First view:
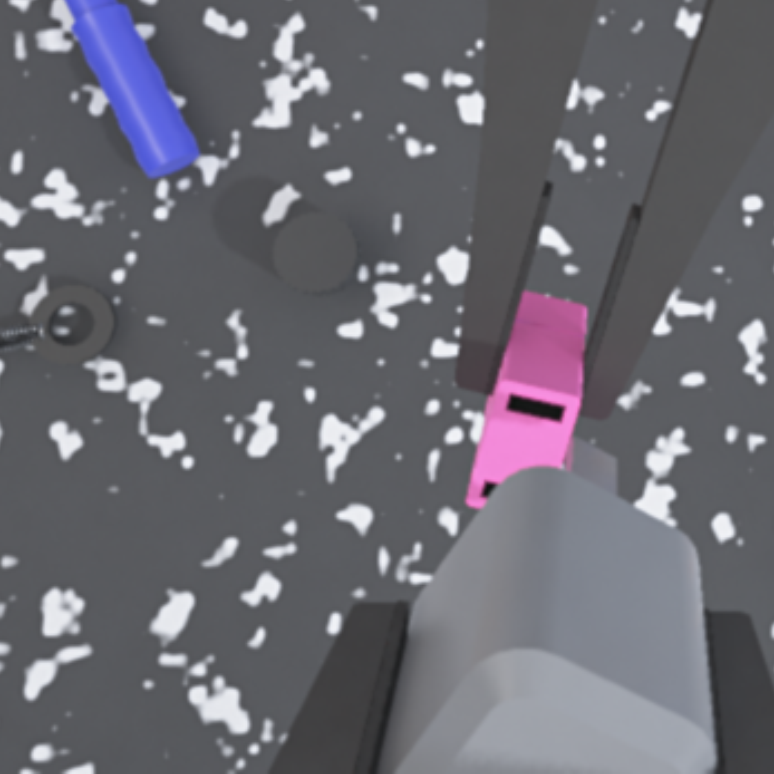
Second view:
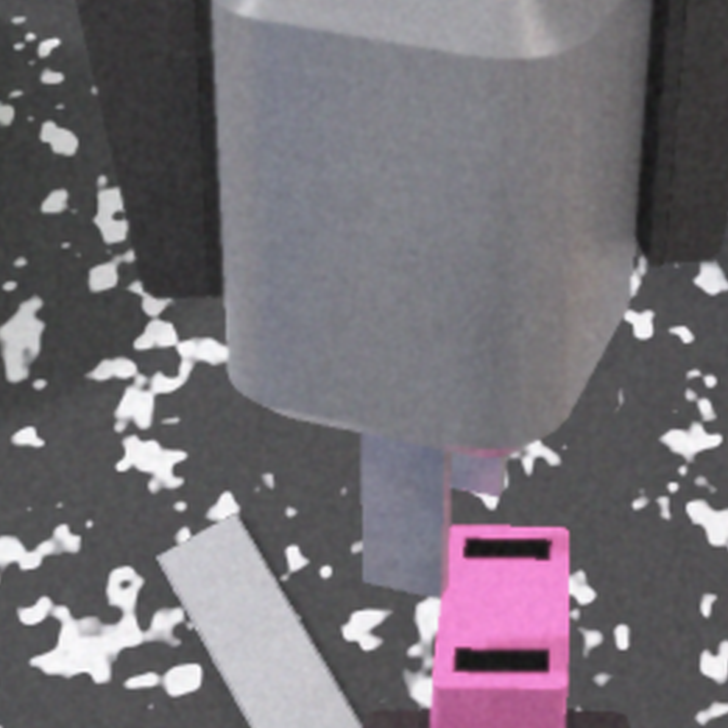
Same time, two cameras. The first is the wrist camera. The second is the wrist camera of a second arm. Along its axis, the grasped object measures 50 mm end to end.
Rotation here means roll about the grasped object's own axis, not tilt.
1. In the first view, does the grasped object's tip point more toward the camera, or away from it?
Away
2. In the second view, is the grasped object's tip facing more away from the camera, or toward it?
Away
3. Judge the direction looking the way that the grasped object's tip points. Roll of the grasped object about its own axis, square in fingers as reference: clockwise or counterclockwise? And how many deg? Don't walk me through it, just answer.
28.7° clockwise
